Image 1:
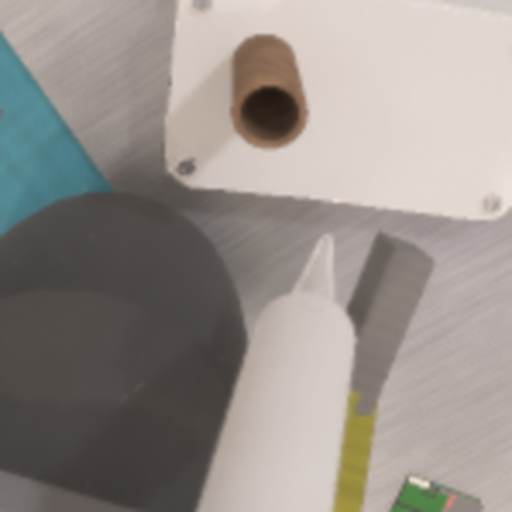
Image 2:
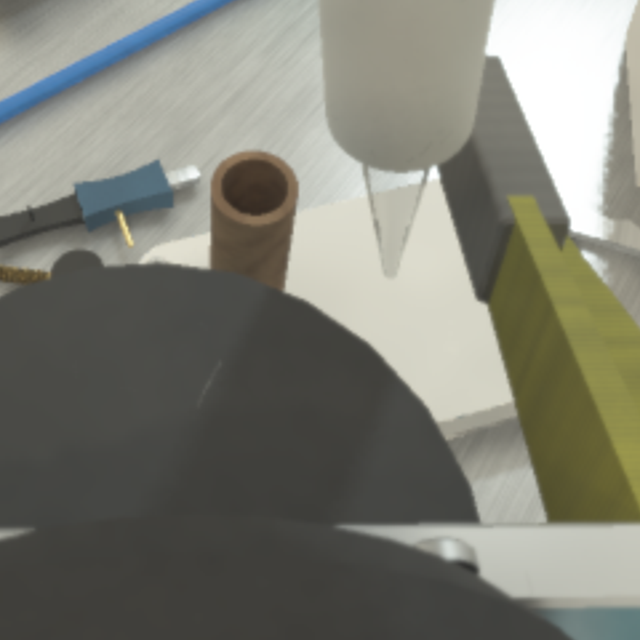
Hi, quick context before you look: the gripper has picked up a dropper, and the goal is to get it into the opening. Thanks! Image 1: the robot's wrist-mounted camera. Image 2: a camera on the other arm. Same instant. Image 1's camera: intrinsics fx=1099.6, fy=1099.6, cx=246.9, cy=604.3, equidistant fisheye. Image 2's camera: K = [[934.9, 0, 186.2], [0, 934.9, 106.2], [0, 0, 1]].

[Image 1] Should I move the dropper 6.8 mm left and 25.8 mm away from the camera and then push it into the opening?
No. That move goes the wrong way. Swing the dropper's tail end 8.7° right, pivoting on its tip. Shift the dropper 6.8 mm left and 25.8 mm towards the camera. Then slide it straight in.
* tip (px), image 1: (326, 238)
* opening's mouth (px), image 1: (269, 113)
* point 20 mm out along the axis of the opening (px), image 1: (272, 142)
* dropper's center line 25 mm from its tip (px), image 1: (315, 290)
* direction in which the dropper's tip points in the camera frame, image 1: [0.14, -0.65, 0.75]
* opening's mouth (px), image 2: (254, 186)
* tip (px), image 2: (390, 272)
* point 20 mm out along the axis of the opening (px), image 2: (260, 113)
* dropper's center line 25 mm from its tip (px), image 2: (394, 192)
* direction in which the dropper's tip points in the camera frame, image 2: [0.16, 0.56, 0.82]
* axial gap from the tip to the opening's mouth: 4.8 mm
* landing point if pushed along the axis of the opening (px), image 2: (385, 287)
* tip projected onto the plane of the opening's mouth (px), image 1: (325, 230)

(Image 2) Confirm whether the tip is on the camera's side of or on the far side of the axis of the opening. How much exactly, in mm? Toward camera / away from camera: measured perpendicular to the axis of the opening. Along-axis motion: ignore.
13.3 mm to the camera's side

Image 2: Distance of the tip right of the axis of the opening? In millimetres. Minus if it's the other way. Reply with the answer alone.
23.1

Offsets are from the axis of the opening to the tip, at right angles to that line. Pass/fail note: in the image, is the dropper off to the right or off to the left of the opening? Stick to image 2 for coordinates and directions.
Off to the right
